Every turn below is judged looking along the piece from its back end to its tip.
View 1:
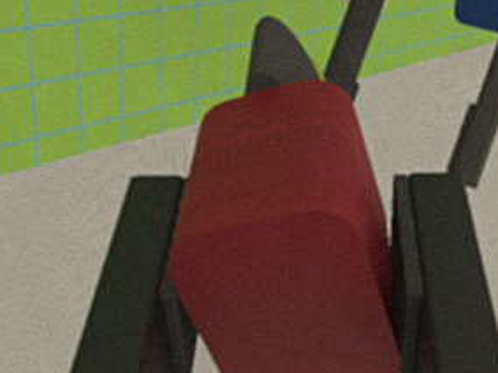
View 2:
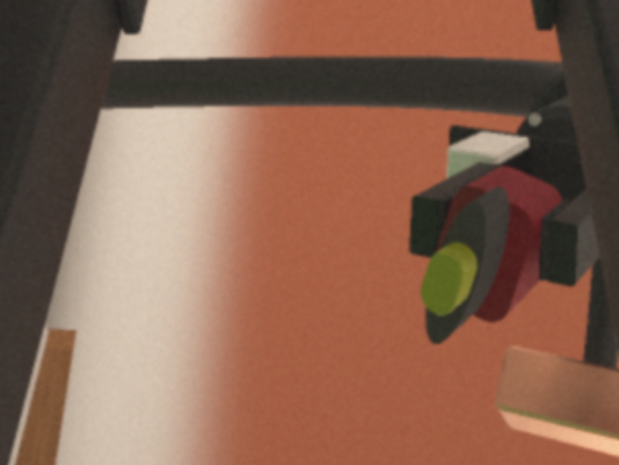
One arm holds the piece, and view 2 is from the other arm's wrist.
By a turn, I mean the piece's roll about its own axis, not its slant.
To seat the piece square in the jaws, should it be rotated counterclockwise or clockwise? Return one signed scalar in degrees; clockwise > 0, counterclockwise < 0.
+15
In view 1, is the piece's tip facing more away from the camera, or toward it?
away
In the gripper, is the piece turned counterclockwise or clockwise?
counterclockwise
